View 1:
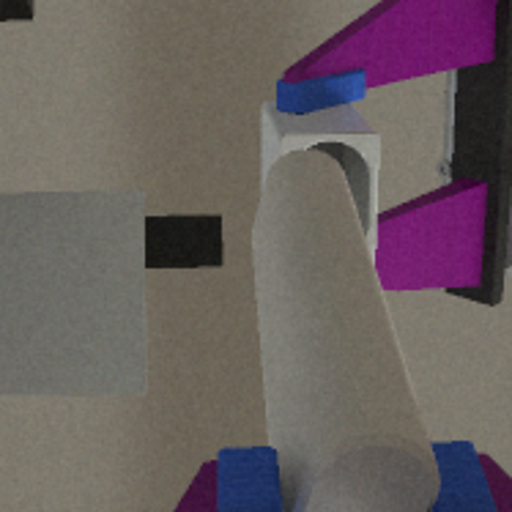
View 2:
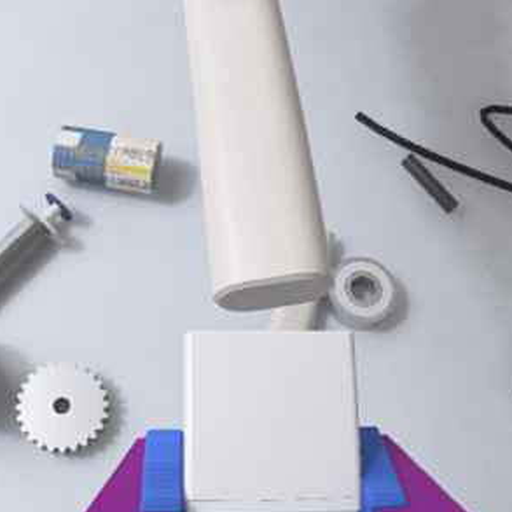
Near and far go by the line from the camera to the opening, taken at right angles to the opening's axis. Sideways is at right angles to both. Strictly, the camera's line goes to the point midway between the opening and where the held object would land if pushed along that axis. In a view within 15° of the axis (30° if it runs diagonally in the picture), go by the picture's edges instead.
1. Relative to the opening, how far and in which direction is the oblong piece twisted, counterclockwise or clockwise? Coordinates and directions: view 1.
It's twisted 14° clockwise.

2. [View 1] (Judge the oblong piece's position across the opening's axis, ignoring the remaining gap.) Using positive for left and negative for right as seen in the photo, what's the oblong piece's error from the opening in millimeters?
+5.4 mm

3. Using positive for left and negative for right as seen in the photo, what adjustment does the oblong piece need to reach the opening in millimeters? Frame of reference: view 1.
-5.4 mm

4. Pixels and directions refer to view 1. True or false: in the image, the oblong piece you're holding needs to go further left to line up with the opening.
False

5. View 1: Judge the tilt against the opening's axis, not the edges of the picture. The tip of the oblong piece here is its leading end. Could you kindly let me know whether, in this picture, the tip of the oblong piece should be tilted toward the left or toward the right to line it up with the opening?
The tip should be tilted toward the left.

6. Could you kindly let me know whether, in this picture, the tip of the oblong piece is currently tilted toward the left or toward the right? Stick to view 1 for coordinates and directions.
The tip is tilted toward the right.

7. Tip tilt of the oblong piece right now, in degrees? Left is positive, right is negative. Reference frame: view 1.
-5°

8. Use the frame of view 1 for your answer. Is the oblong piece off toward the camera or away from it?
toward

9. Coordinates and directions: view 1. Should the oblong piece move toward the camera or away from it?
away

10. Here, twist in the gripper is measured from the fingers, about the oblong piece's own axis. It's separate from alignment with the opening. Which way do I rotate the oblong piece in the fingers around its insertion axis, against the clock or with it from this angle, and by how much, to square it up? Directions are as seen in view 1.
Against the clock, 14°

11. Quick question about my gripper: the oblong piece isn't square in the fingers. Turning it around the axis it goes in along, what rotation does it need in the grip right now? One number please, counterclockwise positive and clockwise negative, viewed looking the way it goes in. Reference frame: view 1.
14°

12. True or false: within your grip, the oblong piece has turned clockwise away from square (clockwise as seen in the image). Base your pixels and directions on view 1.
True

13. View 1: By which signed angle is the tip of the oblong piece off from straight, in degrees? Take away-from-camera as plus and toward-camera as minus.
-2°

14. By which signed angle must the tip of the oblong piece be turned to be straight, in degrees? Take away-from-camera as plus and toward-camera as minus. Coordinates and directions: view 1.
+2°
